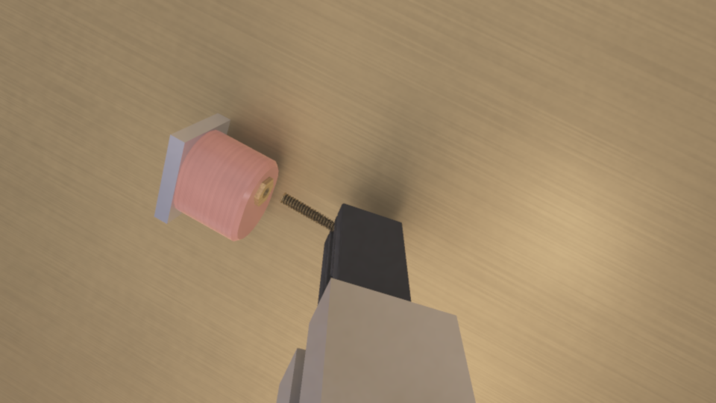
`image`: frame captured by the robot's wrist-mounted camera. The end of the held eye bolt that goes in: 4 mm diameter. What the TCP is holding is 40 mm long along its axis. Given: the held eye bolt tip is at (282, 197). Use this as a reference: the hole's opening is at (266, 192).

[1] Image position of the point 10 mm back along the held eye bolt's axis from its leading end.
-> (308, 212)
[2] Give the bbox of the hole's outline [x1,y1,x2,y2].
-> [262, 187, 269, 198]
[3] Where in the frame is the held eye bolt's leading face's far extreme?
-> (283, 197)
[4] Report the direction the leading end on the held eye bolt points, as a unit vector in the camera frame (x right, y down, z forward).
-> [-0.87, -0.50, 0.03]
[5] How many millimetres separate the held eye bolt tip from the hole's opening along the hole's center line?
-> 6 mm
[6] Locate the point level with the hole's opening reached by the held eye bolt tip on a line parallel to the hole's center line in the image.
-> (267, 188)
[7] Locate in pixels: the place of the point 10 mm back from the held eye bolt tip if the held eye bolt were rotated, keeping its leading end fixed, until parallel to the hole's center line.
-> (309, 211)
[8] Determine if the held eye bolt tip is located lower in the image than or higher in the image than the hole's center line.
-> Higher
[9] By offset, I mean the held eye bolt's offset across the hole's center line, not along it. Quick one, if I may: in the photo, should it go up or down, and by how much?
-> Down, 1 mm
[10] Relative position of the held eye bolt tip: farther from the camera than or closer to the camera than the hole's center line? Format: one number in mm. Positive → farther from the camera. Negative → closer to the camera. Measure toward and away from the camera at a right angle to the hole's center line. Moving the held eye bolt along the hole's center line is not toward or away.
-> -1
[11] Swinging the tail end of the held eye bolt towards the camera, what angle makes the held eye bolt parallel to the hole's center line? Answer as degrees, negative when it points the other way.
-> 4
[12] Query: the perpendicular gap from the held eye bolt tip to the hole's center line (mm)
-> 2
